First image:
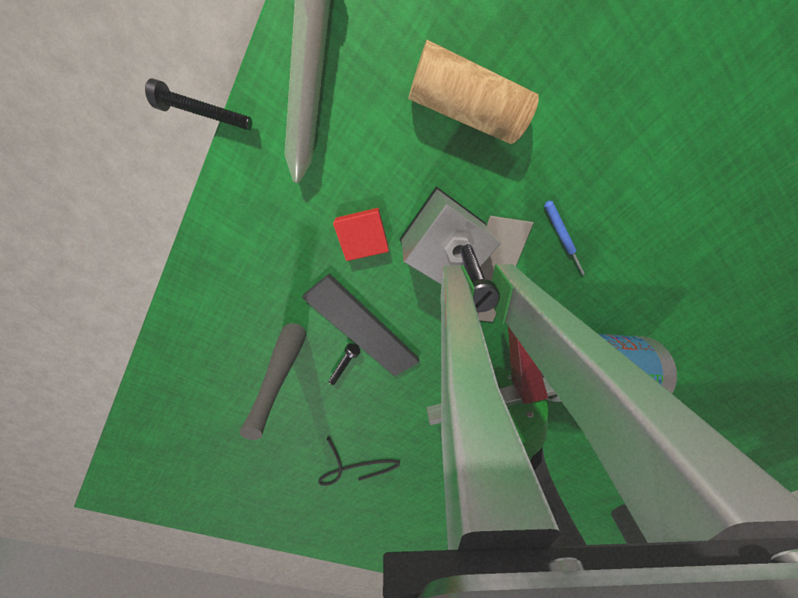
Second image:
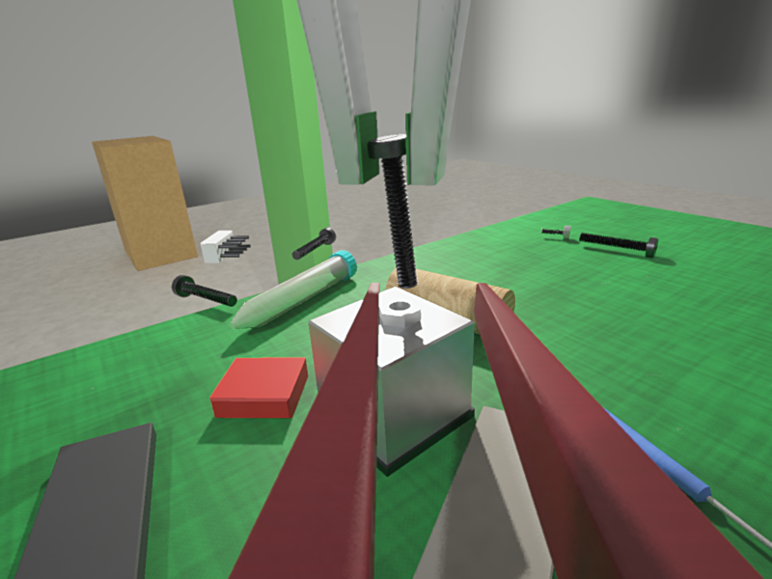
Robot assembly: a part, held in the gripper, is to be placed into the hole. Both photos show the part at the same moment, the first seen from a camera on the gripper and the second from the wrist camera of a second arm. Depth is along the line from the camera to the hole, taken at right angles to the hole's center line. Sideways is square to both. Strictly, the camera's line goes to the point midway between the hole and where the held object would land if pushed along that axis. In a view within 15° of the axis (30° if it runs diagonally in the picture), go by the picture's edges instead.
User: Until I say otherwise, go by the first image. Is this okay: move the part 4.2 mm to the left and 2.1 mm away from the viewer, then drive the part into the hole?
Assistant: Not yet. Tilt the part's tail end 5 deg to the right, pivoting on its tip. Then make that move, and push it straight in.
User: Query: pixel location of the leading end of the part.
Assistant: (466, 249)
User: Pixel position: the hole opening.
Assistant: (459, 251)
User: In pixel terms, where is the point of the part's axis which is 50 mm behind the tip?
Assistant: (481, 295)
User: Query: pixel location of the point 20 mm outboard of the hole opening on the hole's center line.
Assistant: (466, 265)
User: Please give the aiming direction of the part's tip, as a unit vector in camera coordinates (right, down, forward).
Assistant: [0.06, -0.57, 0.82]
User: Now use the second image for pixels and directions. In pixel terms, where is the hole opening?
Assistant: (399, 305)
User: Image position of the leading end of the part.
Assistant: (407, 284)
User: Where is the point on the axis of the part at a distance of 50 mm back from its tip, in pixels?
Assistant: (390, 150)
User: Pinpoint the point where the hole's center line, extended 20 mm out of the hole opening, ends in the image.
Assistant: (397, 256)
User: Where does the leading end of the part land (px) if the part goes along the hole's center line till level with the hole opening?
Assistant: (408, 301)
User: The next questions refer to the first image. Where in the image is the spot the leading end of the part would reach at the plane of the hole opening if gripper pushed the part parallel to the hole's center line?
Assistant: (463, 245)
